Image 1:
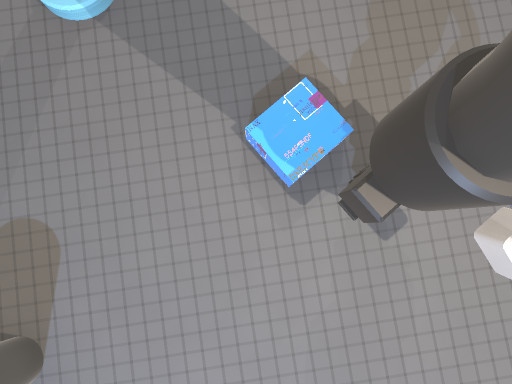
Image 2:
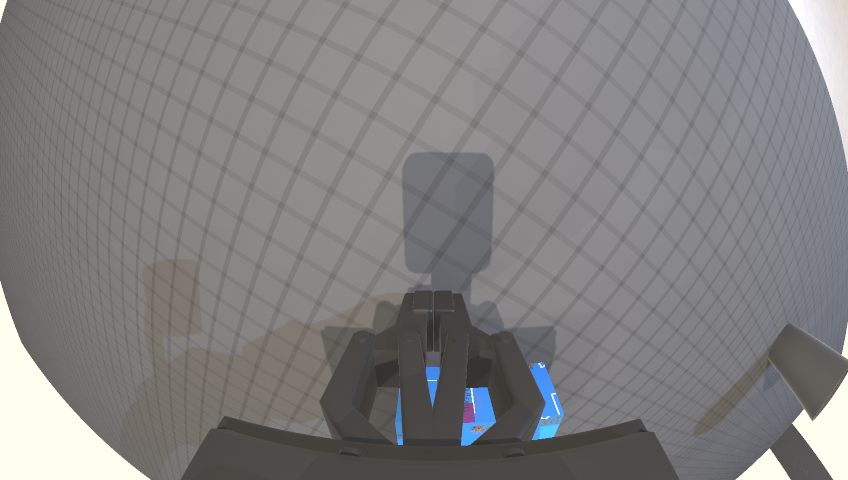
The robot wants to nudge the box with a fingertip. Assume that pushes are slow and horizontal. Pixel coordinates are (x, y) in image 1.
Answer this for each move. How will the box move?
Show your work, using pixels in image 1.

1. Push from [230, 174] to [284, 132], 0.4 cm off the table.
Center of mass: [296, 134]
Looking along the push, its line passes 1.2 cm left of the center of mass.
Pushing on the left turns it clockwise.
Answer: It slides, and turns clockwise by about 15° (seen from above).
